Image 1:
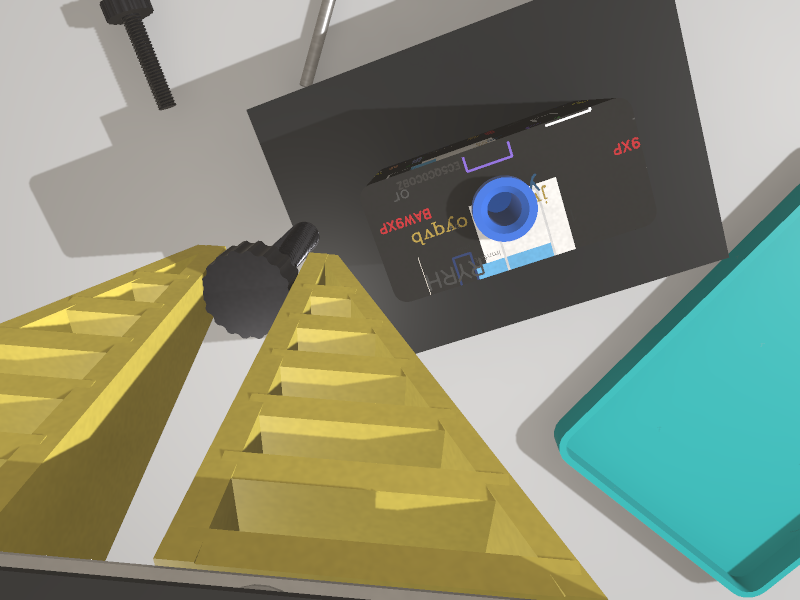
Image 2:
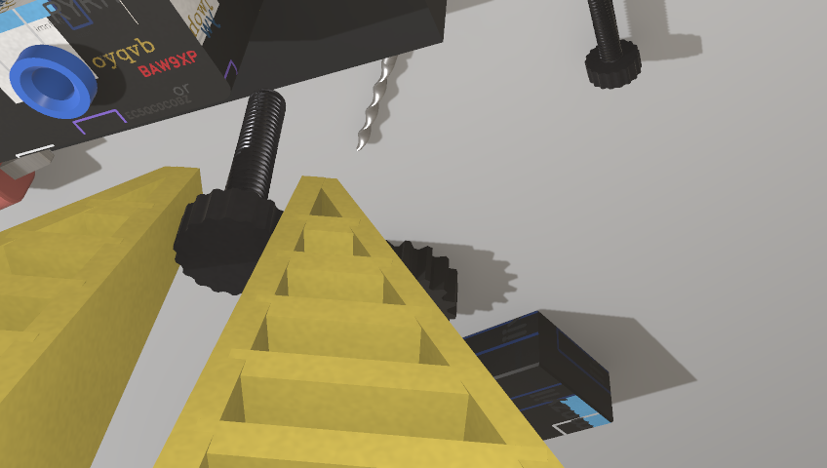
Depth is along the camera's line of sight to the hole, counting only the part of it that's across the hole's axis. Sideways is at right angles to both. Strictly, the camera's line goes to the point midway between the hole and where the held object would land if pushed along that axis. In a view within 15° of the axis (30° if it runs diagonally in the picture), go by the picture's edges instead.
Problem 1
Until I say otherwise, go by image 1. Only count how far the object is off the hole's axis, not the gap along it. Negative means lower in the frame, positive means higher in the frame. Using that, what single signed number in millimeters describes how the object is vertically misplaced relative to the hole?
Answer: -4.3 mm
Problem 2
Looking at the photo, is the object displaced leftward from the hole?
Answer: Yes
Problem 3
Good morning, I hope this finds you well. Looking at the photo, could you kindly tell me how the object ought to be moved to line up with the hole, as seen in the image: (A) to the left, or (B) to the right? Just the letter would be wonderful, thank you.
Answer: B
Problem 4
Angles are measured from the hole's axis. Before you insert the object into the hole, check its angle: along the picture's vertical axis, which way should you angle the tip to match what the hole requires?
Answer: Down
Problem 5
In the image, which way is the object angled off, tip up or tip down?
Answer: Tip up
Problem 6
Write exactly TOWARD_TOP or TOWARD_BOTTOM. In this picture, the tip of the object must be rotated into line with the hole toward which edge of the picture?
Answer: TOWARD_BOTTOM
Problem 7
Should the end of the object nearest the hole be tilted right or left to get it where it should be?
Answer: left
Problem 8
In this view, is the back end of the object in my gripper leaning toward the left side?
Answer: Yes
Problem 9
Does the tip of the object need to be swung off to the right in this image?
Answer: No.
